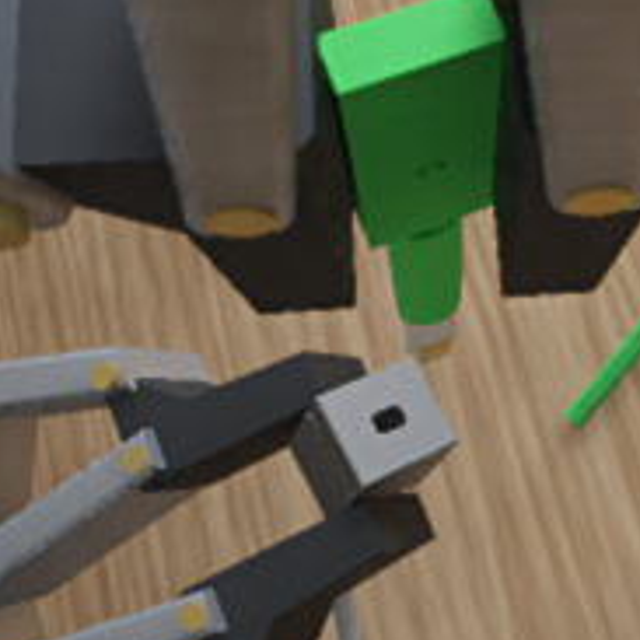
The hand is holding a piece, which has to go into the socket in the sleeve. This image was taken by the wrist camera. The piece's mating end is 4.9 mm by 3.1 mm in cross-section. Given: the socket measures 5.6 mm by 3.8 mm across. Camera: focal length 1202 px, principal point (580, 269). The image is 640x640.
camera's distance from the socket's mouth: 19.4 cm
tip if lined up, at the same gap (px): (436, 357)
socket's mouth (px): (389, 419)
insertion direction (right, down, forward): [-0.39, 0.45, 0.80]
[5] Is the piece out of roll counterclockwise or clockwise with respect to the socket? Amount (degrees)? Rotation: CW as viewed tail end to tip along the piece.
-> Unclear from this view: somewhere between 25° clockwise and 3° counterclockwise. I'd look again from closer, or from another side.
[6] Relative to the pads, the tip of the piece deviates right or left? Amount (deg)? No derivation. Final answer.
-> 0°
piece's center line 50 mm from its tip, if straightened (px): (568, 169)
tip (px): (432, 350)
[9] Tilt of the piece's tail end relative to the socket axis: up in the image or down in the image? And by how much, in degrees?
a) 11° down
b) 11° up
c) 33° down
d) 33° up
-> a
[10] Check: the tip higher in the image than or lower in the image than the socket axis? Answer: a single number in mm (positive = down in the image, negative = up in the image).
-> -1.0
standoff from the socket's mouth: 25.4 mm
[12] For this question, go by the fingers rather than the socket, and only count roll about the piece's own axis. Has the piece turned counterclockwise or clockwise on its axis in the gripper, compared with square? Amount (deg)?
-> Can't tell exactly from this view: somewhere between 6° clockwise and 22° counterclockwise. A closer look or another angle would help.
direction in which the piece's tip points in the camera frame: [-0.10, 0.31, 0.95]
